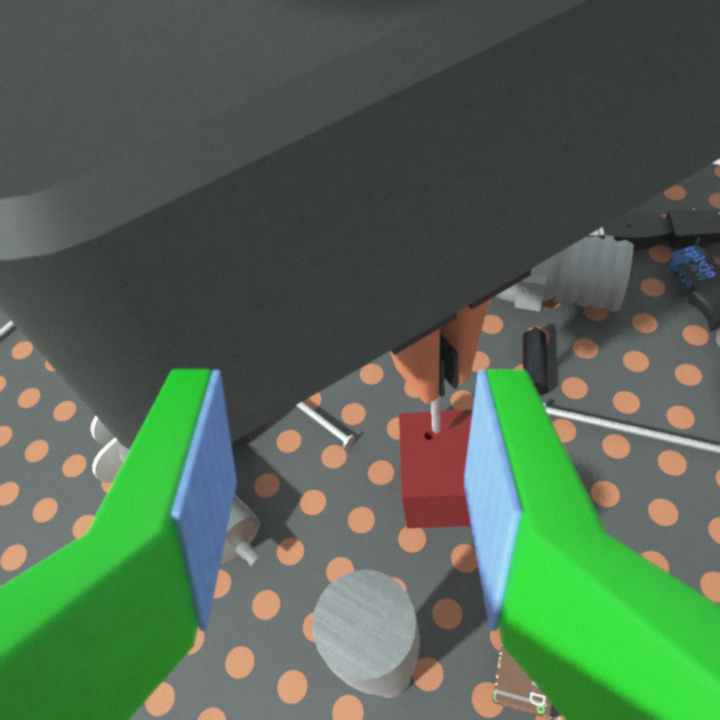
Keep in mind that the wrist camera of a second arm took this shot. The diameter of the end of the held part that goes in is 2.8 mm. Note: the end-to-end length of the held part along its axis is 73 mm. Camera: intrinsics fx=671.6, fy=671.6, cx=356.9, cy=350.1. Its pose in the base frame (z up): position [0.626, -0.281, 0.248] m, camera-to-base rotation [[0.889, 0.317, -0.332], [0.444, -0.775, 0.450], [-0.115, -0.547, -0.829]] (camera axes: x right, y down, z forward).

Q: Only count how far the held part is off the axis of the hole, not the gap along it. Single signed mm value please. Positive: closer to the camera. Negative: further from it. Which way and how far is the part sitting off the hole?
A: 1.7
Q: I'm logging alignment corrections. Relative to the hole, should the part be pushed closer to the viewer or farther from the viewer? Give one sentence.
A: It should be pushed farther from the viewer.
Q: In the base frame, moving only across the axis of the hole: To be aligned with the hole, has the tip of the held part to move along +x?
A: no
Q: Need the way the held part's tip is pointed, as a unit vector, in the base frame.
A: [-0.03, 0.05, -1.00]
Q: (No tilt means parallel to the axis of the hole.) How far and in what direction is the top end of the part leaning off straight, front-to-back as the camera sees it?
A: 3.1° toward the camera
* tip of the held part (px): (436, 433)
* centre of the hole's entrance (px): (428, 435)
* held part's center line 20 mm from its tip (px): (435, 408)
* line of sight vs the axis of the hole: 26.0°
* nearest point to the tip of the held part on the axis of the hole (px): (428, 429)
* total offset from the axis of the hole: 3.3 mm
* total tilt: 3.1°
